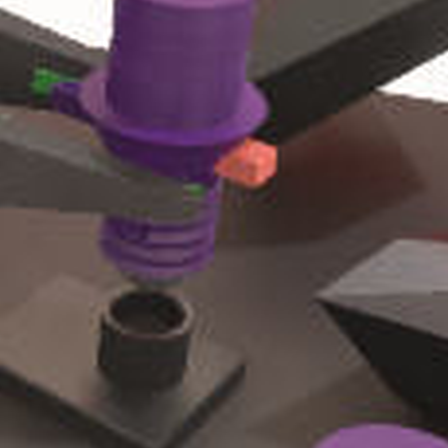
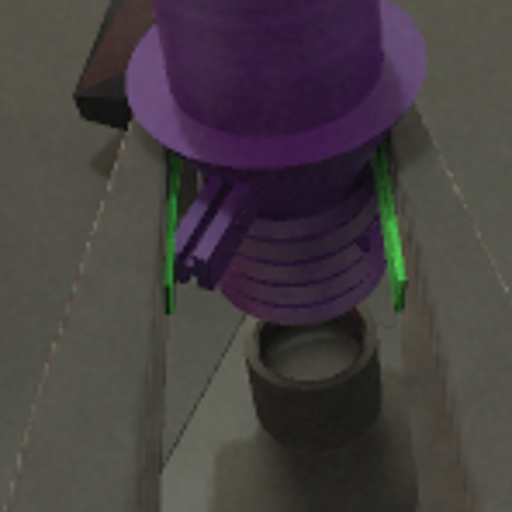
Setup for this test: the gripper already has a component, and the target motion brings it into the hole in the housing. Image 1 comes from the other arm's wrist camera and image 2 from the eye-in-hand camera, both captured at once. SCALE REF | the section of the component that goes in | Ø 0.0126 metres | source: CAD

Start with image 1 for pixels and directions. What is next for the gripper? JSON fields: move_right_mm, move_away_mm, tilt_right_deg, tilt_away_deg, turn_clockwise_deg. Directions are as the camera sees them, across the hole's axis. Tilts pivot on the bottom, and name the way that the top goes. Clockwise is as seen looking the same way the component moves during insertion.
{"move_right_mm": 0.1, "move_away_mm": 0.0, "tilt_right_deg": 0, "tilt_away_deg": 0, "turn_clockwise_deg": 0}
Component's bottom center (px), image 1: [151, 271]
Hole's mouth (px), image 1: [147, 310]
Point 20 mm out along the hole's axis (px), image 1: [157, 221]
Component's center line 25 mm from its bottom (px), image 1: [165, 153]
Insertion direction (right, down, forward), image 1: [-0.02, 0.86, 0.52]
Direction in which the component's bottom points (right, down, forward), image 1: [-0.02, 0.85, 0.52]
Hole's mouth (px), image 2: [309, 335]
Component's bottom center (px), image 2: [303, 289]
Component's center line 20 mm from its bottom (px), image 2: [288, 171]
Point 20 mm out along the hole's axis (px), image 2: [295, 226]
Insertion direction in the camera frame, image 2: [0.11, 0.74, 0.66]
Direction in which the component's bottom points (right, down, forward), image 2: [0.11, 0.74, 0.66]
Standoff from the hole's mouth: 9 mm
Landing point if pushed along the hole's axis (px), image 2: [309, 336]
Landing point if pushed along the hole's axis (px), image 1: [146, 310]
